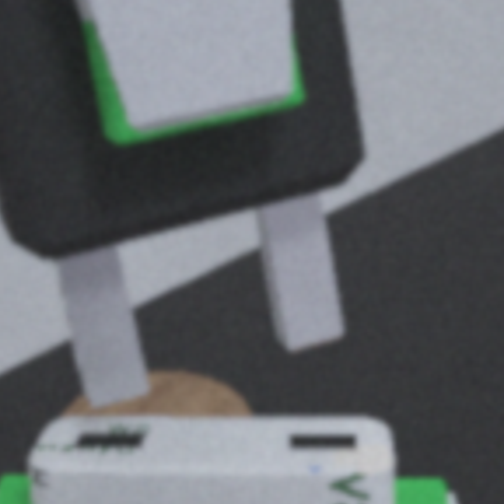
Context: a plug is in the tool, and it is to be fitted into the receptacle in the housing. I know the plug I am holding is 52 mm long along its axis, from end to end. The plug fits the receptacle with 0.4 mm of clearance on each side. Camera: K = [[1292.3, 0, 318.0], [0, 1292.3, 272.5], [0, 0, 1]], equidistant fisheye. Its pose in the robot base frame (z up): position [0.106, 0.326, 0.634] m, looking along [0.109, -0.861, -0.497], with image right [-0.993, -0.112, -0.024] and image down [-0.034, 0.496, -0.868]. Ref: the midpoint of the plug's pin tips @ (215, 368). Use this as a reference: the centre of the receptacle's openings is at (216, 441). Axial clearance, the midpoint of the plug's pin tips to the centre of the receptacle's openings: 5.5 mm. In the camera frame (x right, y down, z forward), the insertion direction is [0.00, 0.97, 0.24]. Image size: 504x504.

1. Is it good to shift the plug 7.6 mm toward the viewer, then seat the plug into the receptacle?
Not yet. Swing the plug's rear end 9.6° to the right and 4.5° away from the viewer, pivoting on its leading end. Turn it 19.7° clockwise, as seen from its rear end. Then make that move, and slide it straight in.
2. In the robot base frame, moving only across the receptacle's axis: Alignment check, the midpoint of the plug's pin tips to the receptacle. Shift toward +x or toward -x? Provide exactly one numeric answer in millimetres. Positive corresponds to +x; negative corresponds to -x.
-1.3
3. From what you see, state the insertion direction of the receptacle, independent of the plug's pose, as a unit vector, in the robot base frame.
[-0.01, 0.28, -0.96]
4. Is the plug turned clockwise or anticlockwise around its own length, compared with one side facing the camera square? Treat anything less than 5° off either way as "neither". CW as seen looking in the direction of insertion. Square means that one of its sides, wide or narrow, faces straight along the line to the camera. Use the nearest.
Anticlockwise
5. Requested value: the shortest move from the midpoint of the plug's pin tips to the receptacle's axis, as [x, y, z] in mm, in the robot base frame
[-1.3, 7.2, 2.1]
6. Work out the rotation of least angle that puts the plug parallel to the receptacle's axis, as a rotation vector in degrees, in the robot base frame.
[6, -8, -2]
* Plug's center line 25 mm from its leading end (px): (170, 143)
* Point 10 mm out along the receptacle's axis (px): (213, 348)
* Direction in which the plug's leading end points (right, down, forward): [0.16, 0.93, 0.32]
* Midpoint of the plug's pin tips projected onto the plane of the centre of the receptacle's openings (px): (217, 415)
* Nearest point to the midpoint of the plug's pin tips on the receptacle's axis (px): (214, 391)
